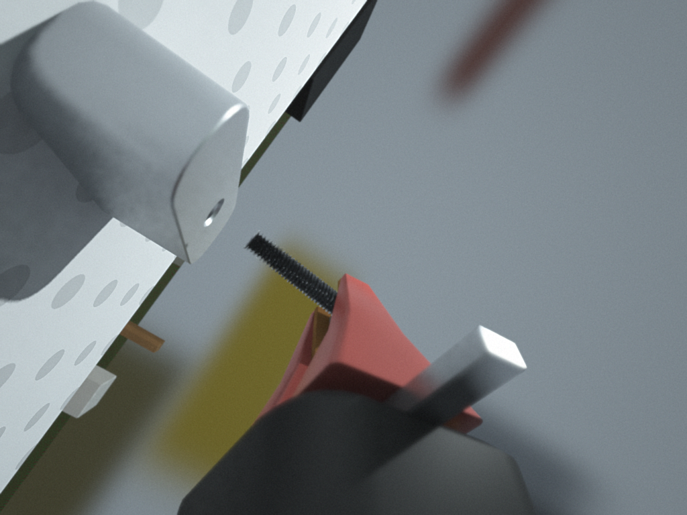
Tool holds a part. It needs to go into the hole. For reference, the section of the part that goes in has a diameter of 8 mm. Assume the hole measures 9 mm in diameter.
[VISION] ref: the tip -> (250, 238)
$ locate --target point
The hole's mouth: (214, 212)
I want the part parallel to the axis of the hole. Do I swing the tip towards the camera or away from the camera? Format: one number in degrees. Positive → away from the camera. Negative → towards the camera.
3

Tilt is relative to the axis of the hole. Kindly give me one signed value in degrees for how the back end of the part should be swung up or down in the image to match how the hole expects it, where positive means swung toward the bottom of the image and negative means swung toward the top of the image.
-5°

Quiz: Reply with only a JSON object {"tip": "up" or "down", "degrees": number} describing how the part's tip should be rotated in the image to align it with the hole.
{"tip": "down", "degrees": 5}
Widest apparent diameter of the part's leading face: 24 px
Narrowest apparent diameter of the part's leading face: 1 px
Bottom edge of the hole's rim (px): (206, 224)
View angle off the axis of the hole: 79 degrees
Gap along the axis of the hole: 14 mm
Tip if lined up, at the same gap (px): (252, 237)
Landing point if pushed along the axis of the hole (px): (212, 214)
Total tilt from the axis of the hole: 6 degrees
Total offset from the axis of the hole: 1 mm
